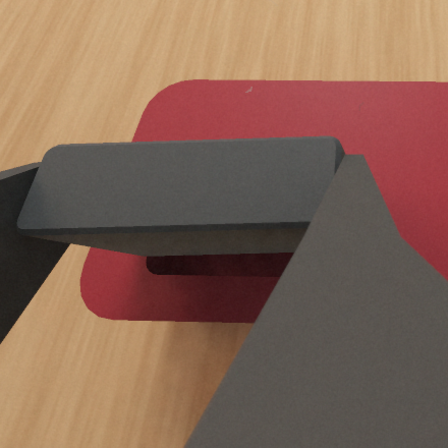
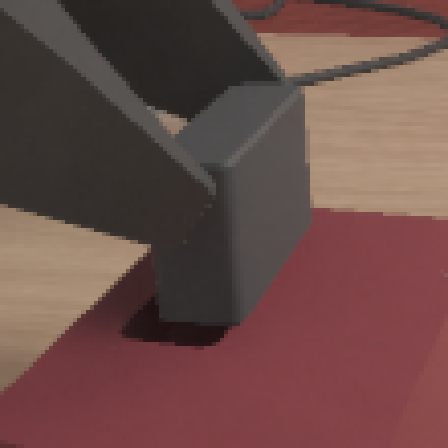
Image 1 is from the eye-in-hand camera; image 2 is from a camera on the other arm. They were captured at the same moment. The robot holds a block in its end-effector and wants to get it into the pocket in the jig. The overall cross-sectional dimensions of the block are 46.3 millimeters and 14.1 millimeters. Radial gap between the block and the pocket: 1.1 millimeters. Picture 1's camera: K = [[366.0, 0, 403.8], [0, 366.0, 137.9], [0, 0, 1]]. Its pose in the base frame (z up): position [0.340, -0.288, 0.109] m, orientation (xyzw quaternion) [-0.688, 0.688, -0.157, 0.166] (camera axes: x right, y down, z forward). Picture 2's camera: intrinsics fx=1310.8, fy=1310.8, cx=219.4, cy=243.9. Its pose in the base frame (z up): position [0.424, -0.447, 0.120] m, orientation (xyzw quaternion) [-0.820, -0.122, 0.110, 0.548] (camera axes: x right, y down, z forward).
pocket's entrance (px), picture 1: [268, 235]
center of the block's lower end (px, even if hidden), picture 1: [253, 219]
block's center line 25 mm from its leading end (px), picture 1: [186, 184]
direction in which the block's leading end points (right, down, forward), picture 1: [0.02, 0.41, 0.91]
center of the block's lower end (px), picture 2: [241, 270]
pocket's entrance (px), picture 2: [217, 280]
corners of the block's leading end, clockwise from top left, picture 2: [243, 222], [309, 225], [239, 327], [161, 323]
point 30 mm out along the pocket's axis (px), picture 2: [208, 106]
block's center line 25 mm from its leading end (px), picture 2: [230, 126]
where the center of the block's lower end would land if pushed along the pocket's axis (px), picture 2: [241, 273]
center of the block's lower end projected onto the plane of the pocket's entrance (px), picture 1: [254, 220]

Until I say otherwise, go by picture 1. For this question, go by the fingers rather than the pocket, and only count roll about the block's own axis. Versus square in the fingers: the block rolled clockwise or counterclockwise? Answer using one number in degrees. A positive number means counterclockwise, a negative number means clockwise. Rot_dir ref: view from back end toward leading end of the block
0

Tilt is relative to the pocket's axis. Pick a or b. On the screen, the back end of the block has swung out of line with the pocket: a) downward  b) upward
a

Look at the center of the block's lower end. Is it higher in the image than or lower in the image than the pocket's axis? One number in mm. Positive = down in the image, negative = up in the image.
-3.2

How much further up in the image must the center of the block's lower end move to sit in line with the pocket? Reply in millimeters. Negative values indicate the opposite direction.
-3.2

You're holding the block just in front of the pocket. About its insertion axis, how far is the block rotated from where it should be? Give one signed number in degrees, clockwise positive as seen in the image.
-2°

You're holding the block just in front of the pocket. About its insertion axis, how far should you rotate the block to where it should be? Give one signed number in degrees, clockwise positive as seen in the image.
+2°

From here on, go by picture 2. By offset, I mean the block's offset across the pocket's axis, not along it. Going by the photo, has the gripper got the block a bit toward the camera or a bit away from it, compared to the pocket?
A bit away from the camera, 2.3 mm.
